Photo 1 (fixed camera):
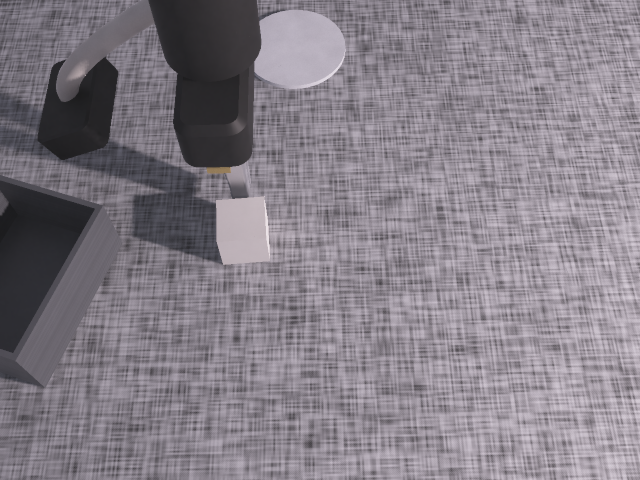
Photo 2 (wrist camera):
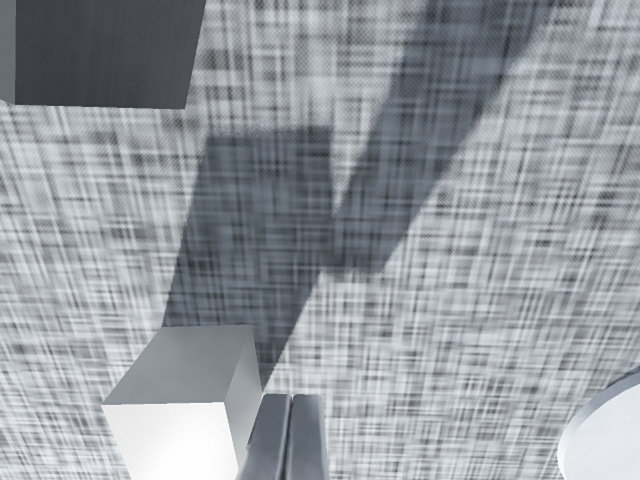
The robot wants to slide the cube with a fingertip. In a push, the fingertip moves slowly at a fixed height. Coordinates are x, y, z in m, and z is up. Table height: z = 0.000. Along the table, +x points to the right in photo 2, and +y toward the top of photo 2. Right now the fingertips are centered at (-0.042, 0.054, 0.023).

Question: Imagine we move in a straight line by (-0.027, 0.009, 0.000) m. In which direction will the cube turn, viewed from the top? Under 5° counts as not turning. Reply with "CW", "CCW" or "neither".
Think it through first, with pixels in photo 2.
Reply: The push goes from (292, 409) to (207, 388).
In photo 2, it goes mostly left.
The center of mass is at (197, 398). Projected to the push's height, it's at (191, 412).
The push's line passes above the center of mass.
Pushing left, above the center of mass, turns it counterclockwise.
Answer: CCW
